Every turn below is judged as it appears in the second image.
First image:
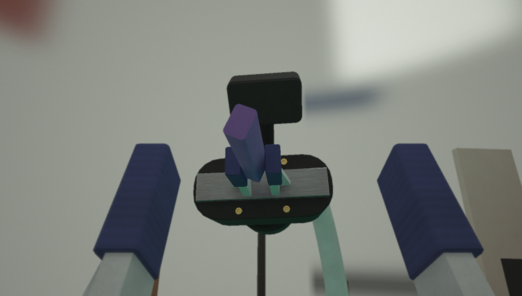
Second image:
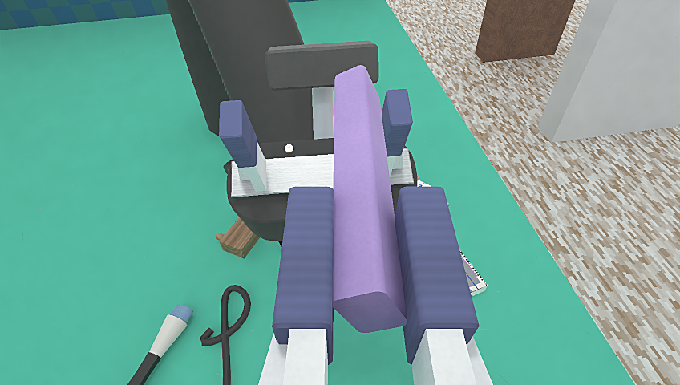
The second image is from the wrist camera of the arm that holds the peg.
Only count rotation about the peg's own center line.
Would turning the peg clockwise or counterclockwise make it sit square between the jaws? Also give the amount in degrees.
clockwise, 25°
